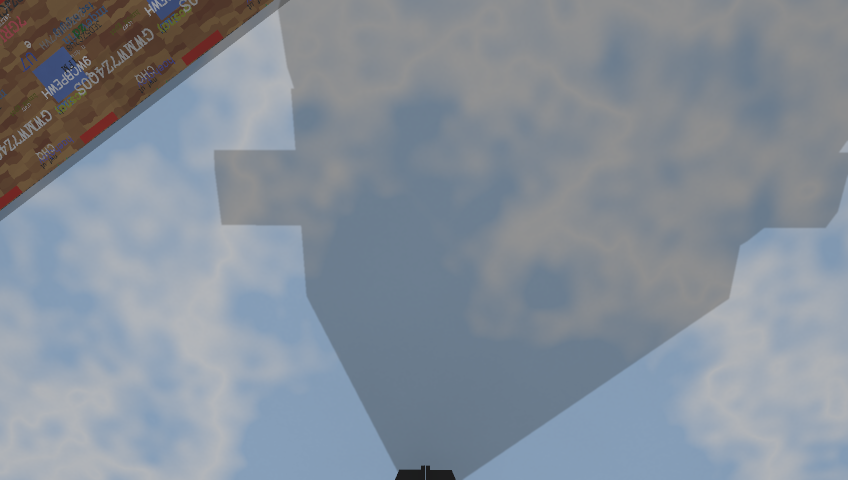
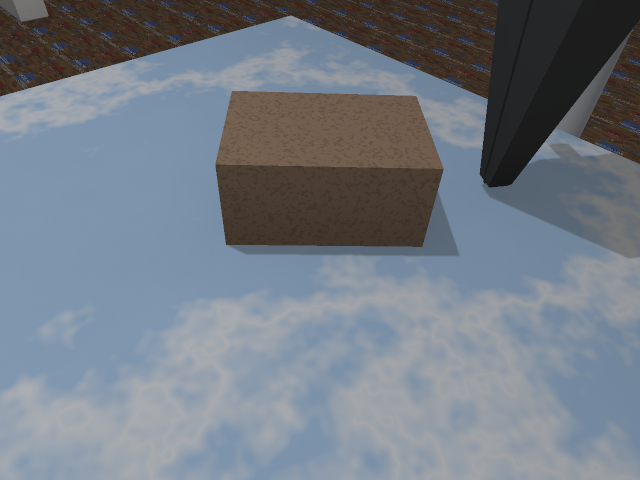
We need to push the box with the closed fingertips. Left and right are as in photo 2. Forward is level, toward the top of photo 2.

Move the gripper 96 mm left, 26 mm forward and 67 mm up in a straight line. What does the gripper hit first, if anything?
The box
